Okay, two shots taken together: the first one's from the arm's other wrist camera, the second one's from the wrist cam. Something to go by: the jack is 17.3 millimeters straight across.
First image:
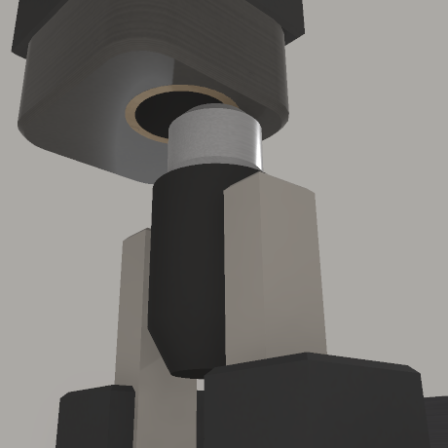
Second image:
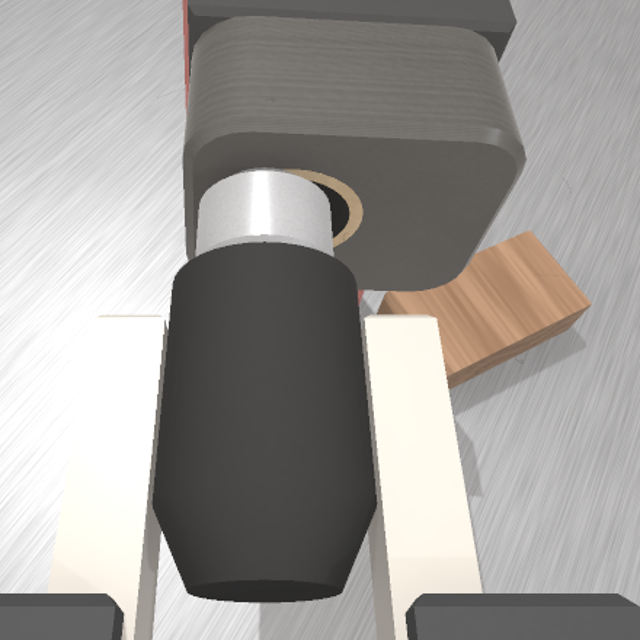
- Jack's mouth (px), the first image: (183, 117)
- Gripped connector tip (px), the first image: (215, 120)
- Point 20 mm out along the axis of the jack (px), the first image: (181, 221)
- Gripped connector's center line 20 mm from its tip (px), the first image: (215, 223)
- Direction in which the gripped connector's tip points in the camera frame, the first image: [-0.01, -0.92, 0.39]
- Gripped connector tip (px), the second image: (264, 195)
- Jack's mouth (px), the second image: (285, 216)
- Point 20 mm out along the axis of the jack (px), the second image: (288, 356)
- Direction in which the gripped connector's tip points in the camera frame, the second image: [0.00, -0.79, 0.62]
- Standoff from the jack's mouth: 0 mm
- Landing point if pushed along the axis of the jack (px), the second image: (264, 194)
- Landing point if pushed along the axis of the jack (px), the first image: (215, 119)
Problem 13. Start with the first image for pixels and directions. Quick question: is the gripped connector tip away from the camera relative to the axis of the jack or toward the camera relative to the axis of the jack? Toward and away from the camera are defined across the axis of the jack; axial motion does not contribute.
Away
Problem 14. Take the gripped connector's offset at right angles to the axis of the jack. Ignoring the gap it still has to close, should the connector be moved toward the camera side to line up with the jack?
Yes
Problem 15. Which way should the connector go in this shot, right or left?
It should go left.
